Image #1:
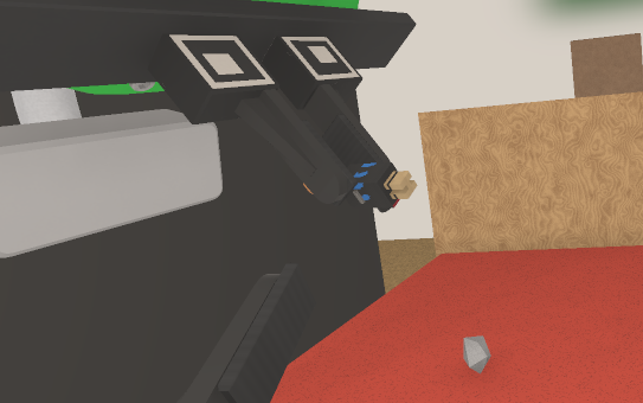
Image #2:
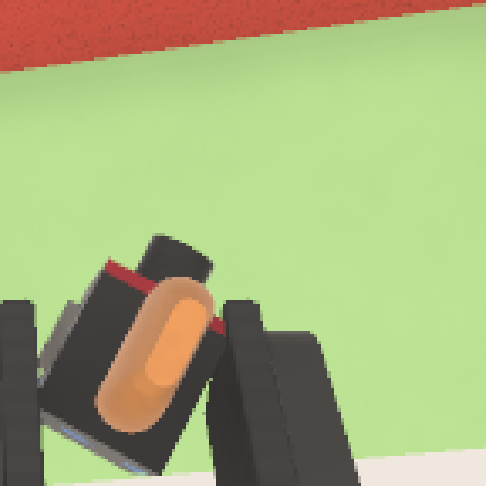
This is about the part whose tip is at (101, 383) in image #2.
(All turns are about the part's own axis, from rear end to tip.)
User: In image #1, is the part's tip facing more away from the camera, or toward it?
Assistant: toward
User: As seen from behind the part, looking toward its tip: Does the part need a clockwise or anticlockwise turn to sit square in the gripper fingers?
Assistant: anticlockwise
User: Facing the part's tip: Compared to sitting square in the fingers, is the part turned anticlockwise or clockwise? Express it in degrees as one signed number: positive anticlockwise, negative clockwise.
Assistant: 28.8
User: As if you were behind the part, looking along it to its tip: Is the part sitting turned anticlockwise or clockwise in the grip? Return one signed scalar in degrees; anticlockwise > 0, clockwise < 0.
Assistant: -28.8
